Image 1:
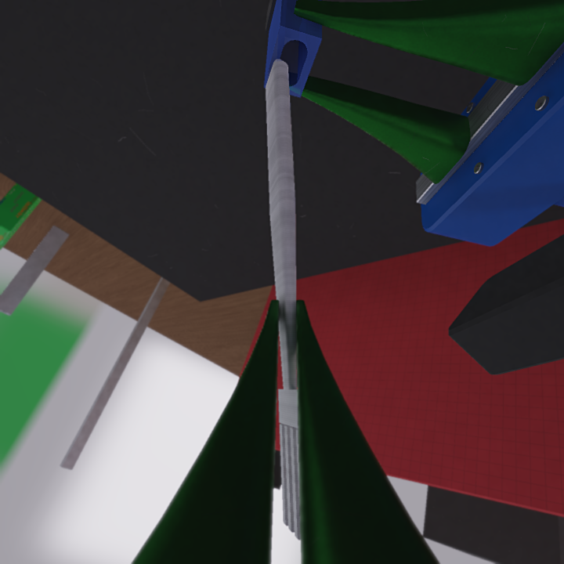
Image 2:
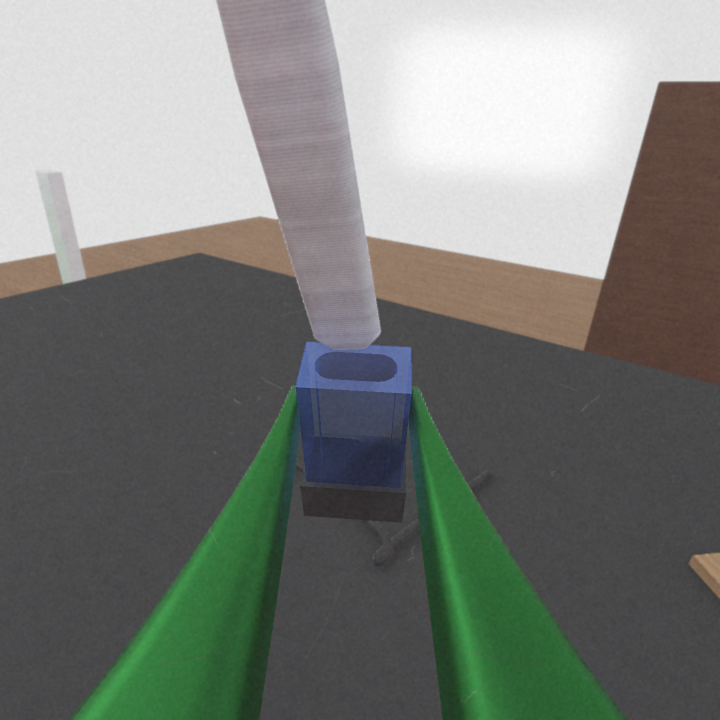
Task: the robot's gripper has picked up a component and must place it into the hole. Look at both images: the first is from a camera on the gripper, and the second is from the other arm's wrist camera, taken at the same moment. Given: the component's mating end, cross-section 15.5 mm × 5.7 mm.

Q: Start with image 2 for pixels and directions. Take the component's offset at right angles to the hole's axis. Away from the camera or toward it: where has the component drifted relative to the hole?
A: Away from it
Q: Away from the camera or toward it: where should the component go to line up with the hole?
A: Toward it
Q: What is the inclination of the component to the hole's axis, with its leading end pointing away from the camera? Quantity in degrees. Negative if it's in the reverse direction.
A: 6
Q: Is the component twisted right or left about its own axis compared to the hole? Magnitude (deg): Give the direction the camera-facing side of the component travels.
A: Left, 1°
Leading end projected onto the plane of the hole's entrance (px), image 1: [276, 65]
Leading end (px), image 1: [276, 69]
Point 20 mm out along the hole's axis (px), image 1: [289, 102]
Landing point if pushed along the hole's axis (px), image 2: [349, 350]
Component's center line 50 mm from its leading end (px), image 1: [281, 188]
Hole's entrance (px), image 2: [356, 366]
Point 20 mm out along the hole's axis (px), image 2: [356, 293]
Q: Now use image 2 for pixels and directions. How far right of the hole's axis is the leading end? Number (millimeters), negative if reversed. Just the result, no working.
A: -1.4
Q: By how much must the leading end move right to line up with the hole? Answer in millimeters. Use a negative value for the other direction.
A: 1.4
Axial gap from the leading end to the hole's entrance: 2.1 mm
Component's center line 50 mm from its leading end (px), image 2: [299, 126]
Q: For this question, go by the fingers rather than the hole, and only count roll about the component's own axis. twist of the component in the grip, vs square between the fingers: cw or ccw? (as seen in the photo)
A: cw
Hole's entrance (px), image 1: [291, 64]
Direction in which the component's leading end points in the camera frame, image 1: [-0.04, -0.97, 0.26]
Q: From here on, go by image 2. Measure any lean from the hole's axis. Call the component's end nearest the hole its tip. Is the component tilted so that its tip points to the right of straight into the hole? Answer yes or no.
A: yes
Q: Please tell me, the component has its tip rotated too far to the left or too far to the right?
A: Too far to the right.
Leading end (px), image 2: [349, 344]
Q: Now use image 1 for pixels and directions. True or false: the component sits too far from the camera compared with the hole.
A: True
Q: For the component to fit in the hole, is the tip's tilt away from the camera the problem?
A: No
